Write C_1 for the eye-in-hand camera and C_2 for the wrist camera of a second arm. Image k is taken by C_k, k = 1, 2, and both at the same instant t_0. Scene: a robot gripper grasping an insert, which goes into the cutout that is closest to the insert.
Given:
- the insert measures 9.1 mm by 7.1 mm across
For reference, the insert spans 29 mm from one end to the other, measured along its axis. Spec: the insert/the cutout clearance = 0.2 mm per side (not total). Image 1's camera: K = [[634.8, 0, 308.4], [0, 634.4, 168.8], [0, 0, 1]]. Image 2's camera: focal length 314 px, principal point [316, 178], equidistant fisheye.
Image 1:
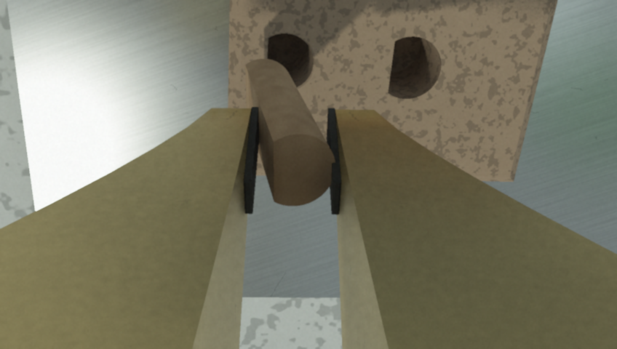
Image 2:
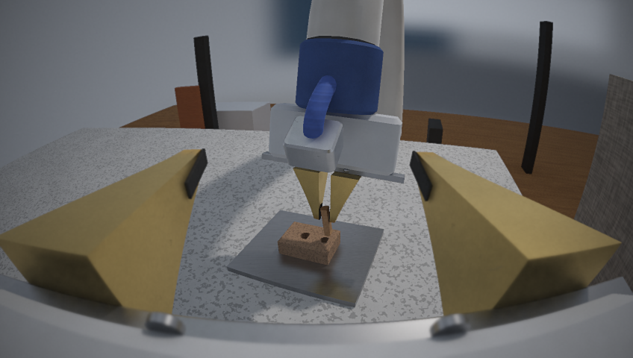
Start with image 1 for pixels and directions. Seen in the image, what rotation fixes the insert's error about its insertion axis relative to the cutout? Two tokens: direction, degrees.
clockwise 3

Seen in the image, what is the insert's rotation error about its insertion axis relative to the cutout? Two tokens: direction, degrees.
anticlockwise 3

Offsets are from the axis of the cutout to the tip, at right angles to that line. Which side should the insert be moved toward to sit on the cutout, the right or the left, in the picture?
right

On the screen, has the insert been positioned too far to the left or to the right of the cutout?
It has been positioned too far to the left.

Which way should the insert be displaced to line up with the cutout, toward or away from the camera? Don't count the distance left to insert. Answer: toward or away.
toward

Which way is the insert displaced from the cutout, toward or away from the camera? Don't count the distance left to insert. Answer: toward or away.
away

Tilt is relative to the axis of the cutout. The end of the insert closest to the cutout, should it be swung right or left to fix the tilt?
It should be swung right.

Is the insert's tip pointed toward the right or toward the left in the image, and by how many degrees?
Toward the left, 6°

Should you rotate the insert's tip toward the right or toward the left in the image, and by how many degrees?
Toward the right, 6°
